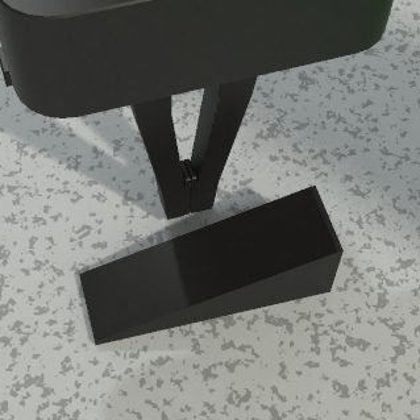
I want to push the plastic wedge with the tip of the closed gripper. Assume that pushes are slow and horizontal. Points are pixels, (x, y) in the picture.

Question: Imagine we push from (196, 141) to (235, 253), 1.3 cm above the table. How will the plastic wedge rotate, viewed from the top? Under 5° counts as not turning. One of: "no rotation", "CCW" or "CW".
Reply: no rotation
